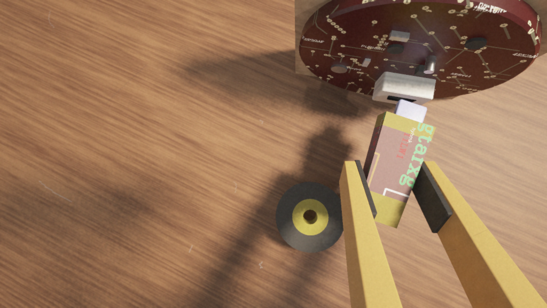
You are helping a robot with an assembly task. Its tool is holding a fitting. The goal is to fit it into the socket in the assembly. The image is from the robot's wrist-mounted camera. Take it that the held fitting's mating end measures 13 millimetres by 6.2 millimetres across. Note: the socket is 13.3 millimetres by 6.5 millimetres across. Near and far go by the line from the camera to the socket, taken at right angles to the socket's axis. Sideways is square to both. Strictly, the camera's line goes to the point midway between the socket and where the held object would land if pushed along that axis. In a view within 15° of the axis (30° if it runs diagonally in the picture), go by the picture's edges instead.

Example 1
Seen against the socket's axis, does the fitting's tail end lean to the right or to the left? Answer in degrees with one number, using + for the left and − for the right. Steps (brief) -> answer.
Tip at (410, 104)
50 mm back along its center line: (377, 207)
If it were straight, that would be at (391, 211)
The difference has a component of 15.2 px to the left
At about 2.4 px/mm, that's 15.2 / 2.4 = 6.3 mm
Its tail end leans asin(6.3 / 50) = 7° that way, so its tip points to the right
Answer: 7
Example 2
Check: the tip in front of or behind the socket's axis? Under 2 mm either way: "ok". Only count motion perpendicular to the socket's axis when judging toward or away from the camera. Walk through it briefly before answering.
Tip at (410, 104), socket at (400, 99)
Gap along the axis ≈ 3.4 mm
Pushed straight in, it lands at (412, 97)
Its miss has a component of 2.7 px toward the viewer
Scale that way ≈ 0.69 px/mm
Offset = 2.7 / 0.69 = 3.9 mm
Answer: in front
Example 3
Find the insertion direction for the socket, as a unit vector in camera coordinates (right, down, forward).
[0.20, -0.98, 0.06]
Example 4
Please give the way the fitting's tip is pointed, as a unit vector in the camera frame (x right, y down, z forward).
[0.32, -0.95, 0.02]
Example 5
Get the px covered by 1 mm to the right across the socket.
2.3
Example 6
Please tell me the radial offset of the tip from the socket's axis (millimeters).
6.3
